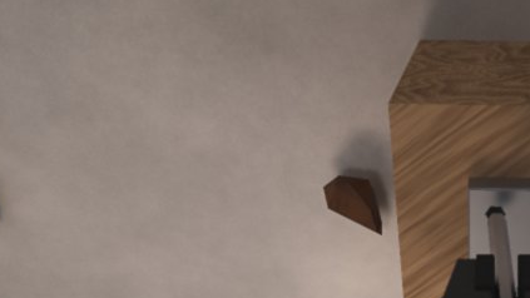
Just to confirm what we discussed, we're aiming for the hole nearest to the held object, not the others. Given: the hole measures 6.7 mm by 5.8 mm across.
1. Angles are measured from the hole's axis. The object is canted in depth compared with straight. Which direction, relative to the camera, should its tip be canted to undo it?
Away from the camera
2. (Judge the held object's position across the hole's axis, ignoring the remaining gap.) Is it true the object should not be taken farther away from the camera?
No
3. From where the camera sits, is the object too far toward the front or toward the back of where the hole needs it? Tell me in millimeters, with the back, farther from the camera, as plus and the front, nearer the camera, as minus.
-1 mm
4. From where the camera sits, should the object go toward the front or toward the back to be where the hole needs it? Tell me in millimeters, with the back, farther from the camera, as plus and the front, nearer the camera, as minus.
+1 mm
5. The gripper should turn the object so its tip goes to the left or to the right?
So the tip goes to the right.
